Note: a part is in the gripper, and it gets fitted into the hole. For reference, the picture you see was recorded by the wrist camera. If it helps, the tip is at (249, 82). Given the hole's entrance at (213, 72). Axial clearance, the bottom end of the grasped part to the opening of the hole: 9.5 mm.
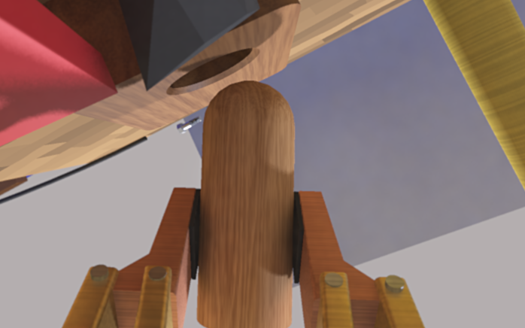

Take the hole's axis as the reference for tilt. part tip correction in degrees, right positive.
-26
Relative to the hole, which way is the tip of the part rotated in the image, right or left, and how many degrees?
Right, 26 degrees
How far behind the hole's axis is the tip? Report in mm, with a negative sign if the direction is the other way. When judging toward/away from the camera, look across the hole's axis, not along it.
-5.2
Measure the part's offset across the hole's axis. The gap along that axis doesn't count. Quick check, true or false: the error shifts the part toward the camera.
True
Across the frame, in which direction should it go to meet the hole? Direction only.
left
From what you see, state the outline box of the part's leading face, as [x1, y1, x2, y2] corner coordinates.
[240, 80, 258, 83]
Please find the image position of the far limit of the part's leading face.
(250, 83)
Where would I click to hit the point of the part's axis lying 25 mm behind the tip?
(247, 154)
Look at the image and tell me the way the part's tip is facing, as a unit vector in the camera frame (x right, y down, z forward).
[0.03, -1.00, 0.08]
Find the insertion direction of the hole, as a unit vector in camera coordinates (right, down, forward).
[-0.41, -0.91, 0.08]
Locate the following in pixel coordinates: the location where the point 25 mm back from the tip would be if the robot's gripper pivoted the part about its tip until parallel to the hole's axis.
(280, 147)
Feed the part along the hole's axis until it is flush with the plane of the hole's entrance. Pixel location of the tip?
(238, 57)
